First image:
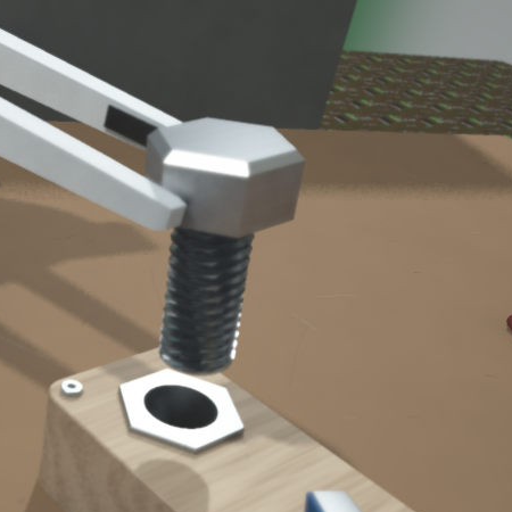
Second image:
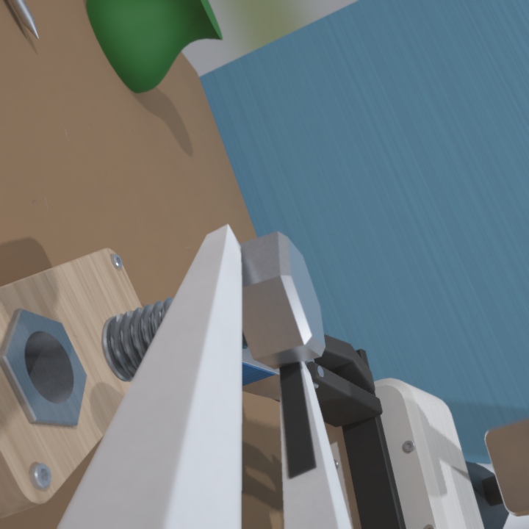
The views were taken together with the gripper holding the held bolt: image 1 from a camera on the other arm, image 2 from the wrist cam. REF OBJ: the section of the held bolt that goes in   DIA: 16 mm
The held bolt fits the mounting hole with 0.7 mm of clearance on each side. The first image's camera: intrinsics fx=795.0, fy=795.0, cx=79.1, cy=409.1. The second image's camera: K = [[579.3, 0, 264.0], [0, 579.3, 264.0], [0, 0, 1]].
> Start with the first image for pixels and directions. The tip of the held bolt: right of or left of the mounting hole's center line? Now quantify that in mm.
right, 1 mm
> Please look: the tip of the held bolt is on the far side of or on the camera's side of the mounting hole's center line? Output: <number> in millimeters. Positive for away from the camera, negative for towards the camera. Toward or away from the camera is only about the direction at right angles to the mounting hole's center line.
-4
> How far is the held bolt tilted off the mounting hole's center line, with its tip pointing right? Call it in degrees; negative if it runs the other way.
5
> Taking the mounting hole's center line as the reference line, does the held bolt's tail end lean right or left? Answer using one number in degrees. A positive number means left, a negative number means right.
5
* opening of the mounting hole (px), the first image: x=180, y=406
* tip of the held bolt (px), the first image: x=195, y=356
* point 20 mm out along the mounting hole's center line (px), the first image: x=199, y=330
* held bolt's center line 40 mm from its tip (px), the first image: x=221, y=170
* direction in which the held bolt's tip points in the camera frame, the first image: [-0.03, 0.81, 0.59]
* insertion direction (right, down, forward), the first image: [-0.12, 0.80, 0.59]
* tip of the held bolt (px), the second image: x=119, y=349
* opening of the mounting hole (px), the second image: x=50, y=366
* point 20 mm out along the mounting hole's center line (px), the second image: x=126, y=336
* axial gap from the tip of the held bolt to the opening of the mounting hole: 16 mm
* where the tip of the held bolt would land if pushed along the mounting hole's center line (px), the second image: x=61, y=372
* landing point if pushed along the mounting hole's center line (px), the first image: x=180, y=416
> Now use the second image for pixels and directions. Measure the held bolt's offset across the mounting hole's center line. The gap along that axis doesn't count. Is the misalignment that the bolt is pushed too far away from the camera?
Yes
